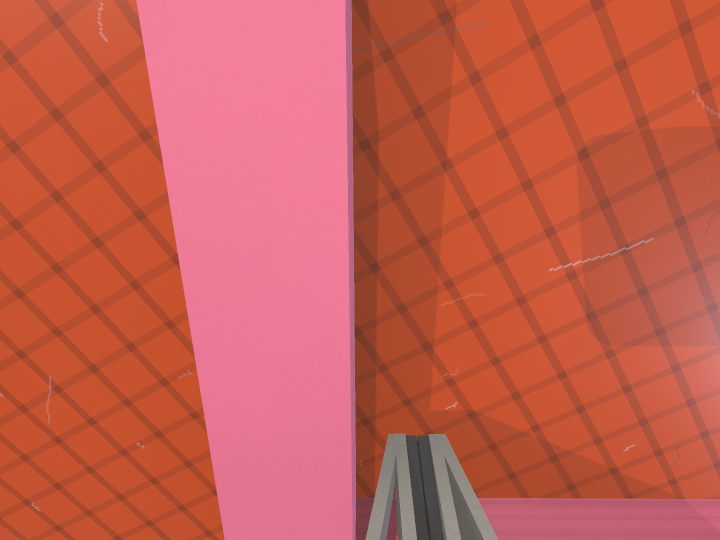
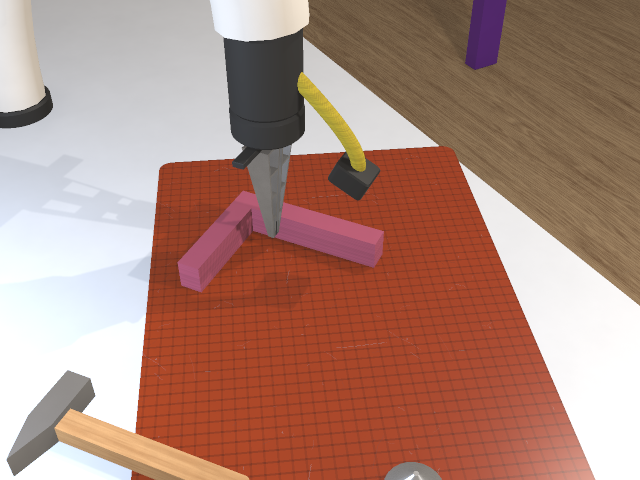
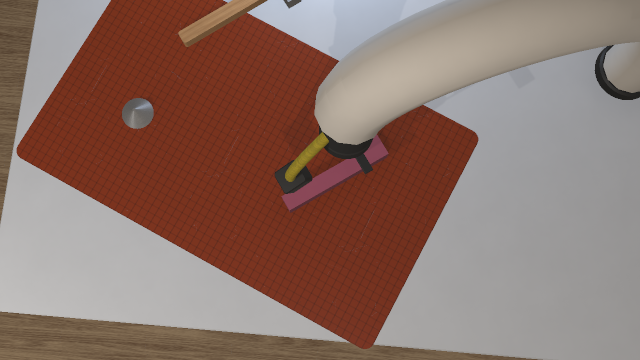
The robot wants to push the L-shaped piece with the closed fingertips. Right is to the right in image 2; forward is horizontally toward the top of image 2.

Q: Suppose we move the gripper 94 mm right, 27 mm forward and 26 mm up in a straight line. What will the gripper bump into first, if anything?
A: The L-shaped piece
